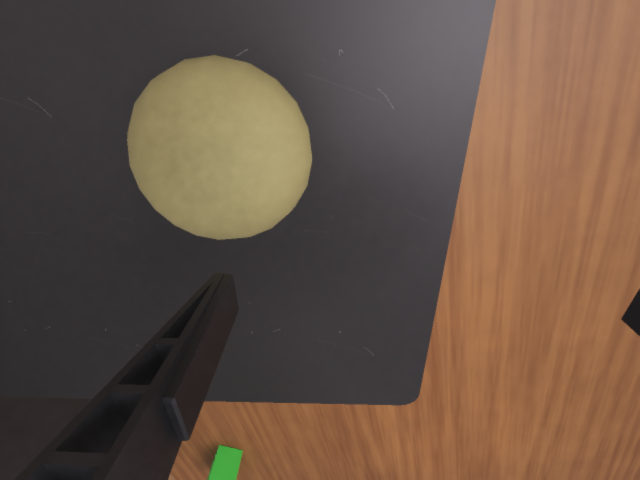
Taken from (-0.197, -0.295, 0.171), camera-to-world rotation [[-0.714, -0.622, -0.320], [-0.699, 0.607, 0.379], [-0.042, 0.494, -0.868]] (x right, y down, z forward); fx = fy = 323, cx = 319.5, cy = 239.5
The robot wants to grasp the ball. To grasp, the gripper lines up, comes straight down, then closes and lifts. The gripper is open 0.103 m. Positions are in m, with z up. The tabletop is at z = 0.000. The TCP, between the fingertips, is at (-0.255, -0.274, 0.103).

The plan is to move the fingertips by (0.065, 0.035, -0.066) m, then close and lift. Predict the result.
It's held firmly, and lifts cleanly.

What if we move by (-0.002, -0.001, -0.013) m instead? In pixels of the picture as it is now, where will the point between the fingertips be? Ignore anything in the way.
(423, 269)

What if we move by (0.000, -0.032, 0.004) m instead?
(556, 228)
